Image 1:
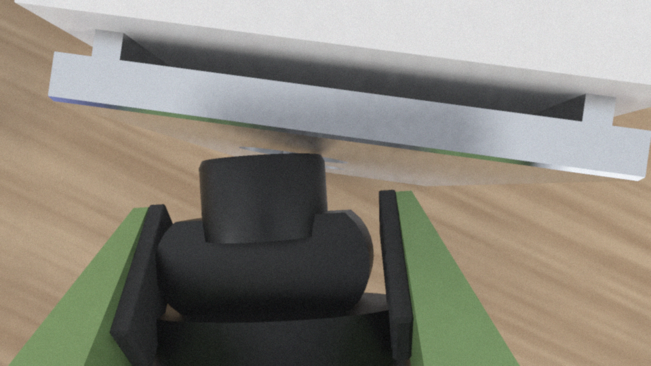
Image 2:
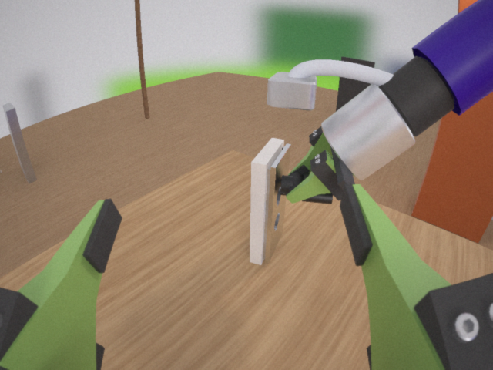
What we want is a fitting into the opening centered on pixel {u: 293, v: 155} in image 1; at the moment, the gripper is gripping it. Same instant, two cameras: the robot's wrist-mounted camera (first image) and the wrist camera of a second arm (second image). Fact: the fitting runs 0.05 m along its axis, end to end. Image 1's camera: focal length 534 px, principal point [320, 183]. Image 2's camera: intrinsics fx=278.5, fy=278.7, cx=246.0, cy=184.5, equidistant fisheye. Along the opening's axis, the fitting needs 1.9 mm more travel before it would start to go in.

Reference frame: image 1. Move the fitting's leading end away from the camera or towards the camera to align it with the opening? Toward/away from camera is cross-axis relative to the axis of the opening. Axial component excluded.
Away
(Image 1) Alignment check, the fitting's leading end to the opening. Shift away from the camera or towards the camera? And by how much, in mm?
15 mm away
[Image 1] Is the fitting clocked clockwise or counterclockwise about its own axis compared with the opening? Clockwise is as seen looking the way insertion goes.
Counterclockwise
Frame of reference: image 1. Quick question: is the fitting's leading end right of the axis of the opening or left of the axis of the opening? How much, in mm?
5 mm left
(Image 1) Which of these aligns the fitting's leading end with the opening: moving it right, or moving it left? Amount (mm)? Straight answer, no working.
5 mm right
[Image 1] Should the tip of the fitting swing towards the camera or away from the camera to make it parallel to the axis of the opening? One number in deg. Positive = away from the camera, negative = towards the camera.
-1.4
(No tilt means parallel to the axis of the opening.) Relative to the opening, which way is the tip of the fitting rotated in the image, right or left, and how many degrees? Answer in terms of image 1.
Left, 11.5 degrees
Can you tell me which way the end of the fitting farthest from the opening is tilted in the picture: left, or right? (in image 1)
Right
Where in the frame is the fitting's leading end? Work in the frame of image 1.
[262, 158]
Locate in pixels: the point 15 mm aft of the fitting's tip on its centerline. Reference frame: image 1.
[268, 260]
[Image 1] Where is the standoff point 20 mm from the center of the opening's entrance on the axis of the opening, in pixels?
[277, 267]
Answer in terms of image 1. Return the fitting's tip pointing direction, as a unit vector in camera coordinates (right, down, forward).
[-0.06, -1.00, 0.01]
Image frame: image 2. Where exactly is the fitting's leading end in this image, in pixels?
[281, 184]
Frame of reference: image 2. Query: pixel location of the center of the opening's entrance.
[279, 195]
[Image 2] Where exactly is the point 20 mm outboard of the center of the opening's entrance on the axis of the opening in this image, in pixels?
[297, 199]
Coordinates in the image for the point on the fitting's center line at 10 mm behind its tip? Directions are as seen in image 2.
[291, 185]
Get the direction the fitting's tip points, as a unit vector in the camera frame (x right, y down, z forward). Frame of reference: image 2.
[-0.98, -0.10, 0.15]
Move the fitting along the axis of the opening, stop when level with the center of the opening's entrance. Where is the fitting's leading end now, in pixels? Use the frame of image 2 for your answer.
[279, 183]
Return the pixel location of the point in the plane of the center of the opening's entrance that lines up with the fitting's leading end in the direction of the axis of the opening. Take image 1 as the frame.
[263, 145]
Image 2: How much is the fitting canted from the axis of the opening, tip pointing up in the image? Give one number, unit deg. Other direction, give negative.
-6.3
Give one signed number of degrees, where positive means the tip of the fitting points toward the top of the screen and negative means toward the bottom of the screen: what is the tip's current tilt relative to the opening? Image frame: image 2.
-6.3
